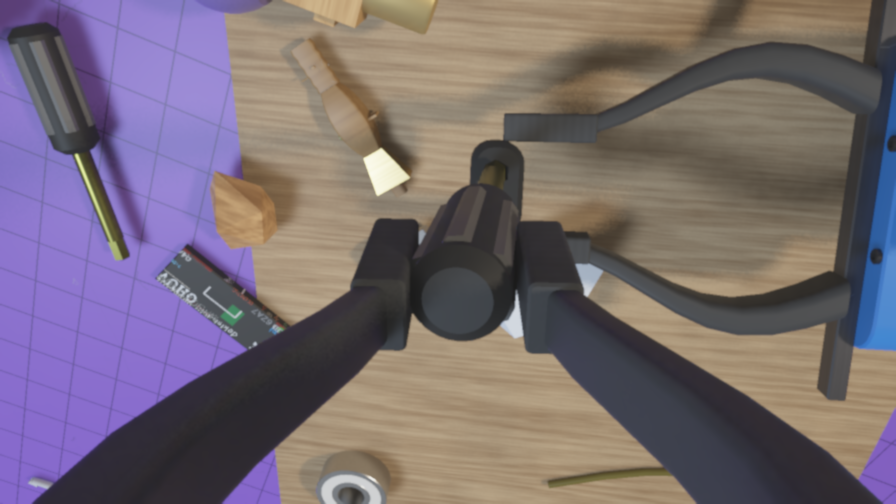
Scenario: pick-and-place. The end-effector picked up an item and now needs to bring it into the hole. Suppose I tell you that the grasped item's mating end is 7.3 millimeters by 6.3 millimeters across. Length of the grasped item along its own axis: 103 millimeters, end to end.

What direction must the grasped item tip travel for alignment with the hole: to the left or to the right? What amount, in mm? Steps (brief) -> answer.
Tip at (495, 170), hole at (497, 172)
Gap along the axis ≈ 2.7 mm
Pushed straight in, it lands at (494, 169)
Its miss has a component of 2.7 px to the left
Scale that way ≈ 3.12 px/mm
Offset = 2.7 / 3.12 = 0.9 mm
Final answer: 0.9 mm right

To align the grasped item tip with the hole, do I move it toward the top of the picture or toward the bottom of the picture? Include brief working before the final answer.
Tip at (495, 170), hole at (497, 172)
Gap along the axis ≈ 2.7 mm
Pushed straight in, it lands at (494, 169)
Its miss has a component of 3.0 px toward the top of the picture
Scale that way ≈ 3.12 px/mm
Offset = 3.0 / 3.12 = 1.0 mm
Final answer: Down

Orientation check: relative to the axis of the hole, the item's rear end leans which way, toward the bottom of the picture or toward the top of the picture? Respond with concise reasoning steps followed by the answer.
Tip at (495, 170)
50 mm back along its center line: (482, 214)
If it were straight, that would be at (504, 189)
The difference has a component of 25.7 px toward the bottom of the picture
At about 4.08 px/mm, that's 25.7 / 4.08 = 6.3 mm
Its rear end leans asin(6.3 / 50) = 7° that way, so its tip points toward the top of the picture
Final answer: Down

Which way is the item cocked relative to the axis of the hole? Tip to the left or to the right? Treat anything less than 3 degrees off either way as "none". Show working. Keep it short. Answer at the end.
Tip at (495, 170)
50 mm back along its center line: (482, 214)
If it were straight, that would be at (504, 189)
The difference has a component of 21.8 px to the left
At about 4.11 px/mm, that's 21.8 / 4.11 = 5.3 mm
Its rear end leans asin(5.3 / 50) = 6° that way, so its tip points to the right
Final answer: Right

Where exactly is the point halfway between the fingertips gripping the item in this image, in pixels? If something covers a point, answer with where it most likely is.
(467, 249)

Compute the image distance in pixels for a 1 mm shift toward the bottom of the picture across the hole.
3.1

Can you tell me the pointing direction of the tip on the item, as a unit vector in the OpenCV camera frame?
[0.13, -0.33, 0.93]

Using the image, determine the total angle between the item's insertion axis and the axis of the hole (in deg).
10

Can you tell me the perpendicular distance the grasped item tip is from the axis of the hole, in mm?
1.3
